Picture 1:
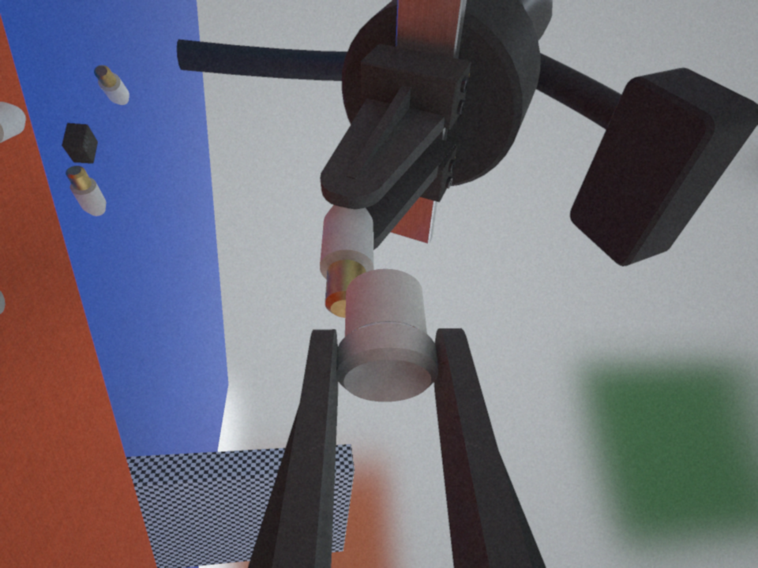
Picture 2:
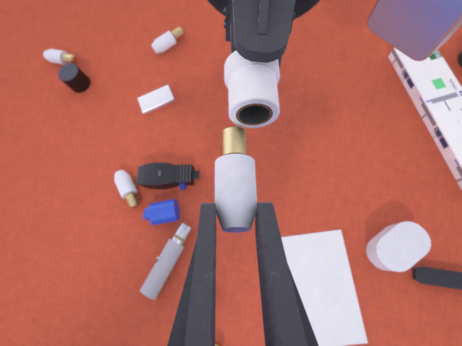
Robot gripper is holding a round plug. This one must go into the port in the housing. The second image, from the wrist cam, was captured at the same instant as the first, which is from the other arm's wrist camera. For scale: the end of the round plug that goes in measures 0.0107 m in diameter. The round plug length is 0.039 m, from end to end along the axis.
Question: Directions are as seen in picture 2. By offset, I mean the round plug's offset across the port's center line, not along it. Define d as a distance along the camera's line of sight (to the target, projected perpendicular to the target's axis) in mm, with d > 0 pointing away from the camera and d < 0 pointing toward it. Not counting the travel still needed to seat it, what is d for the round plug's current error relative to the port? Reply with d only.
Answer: 9
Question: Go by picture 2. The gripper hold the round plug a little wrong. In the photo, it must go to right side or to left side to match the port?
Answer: Right side
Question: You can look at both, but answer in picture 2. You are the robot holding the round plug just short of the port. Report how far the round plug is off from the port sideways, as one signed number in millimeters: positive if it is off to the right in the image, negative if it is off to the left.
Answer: -8 mm
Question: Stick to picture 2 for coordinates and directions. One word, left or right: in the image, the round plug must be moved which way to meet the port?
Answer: right
